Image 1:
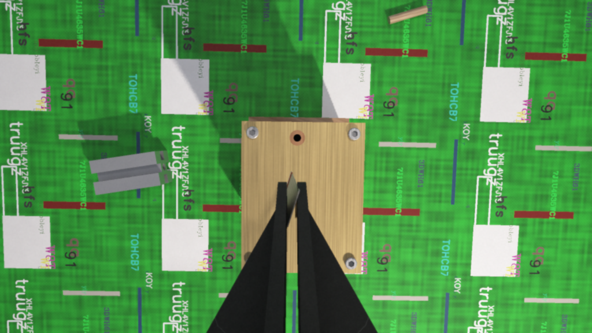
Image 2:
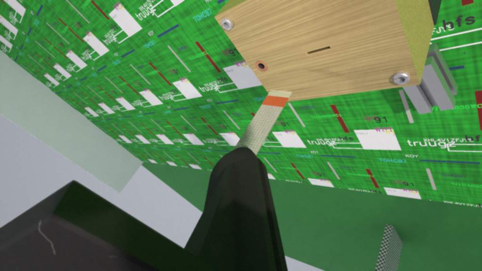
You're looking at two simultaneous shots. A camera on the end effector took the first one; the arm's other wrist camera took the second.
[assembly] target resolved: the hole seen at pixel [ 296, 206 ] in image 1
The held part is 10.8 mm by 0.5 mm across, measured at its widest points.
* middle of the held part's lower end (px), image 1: (287, 182)
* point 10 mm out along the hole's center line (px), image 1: (296, 210)
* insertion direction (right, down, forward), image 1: [-0.01, -0.07, 1.00]
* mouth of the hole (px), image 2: (317, 50)
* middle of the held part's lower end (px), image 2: (281, 91)
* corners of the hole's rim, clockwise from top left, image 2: (306, 52), (329, 46), (330, 48), (307, 54)
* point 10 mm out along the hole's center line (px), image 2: (310, 65)
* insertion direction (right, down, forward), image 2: [0.46, -0.77, 0.45]
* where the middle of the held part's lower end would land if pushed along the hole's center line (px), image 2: (296, 64)
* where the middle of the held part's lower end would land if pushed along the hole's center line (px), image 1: (288, 178)
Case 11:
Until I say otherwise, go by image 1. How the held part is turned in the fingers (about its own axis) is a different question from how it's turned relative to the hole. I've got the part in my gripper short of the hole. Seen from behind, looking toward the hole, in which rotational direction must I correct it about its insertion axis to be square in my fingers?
Counter-clockwise
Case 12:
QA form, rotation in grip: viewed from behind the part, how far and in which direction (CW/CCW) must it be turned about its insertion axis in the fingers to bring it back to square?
18° CCW
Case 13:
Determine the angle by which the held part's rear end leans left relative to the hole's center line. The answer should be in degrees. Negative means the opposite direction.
-2
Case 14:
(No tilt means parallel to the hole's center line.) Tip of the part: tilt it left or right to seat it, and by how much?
Right by 2°
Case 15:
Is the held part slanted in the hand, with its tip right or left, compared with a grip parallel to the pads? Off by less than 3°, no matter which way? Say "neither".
neither
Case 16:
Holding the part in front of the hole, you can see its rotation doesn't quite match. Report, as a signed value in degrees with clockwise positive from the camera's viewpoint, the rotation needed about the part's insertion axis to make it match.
-17 degrees
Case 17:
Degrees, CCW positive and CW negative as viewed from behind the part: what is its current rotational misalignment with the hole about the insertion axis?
-17°
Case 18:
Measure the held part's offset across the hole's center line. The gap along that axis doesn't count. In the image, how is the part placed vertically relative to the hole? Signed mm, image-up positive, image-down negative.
+14.0 mm
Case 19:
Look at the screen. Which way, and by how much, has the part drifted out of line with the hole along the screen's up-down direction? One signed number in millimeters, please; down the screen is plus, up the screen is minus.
-14.0 mm
